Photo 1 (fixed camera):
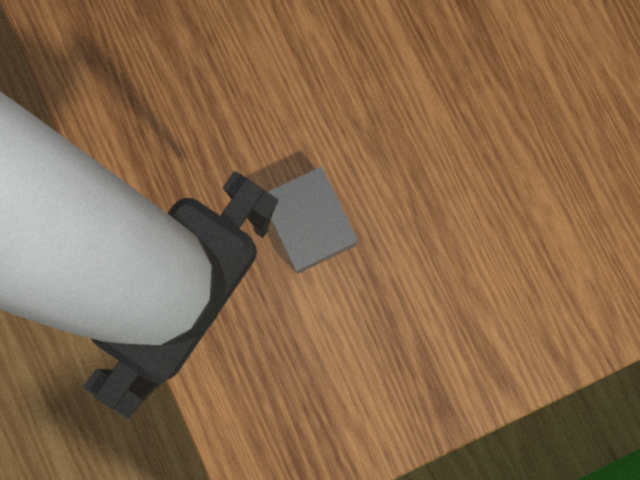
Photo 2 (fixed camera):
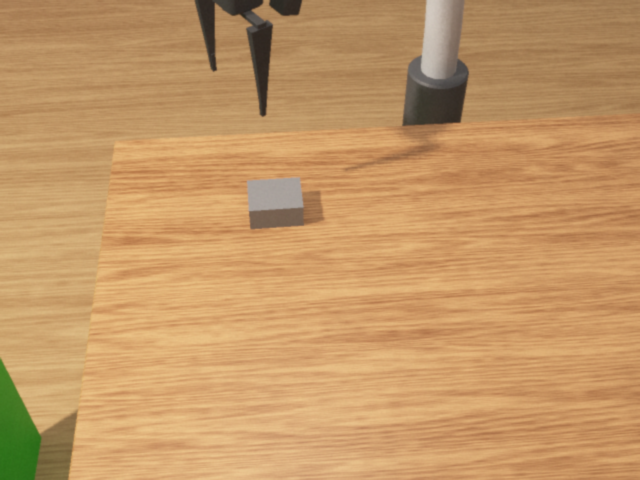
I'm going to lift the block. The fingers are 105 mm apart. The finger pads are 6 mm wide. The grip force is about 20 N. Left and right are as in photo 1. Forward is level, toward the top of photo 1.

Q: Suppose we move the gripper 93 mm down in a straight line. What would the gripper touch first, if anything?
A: Nothing
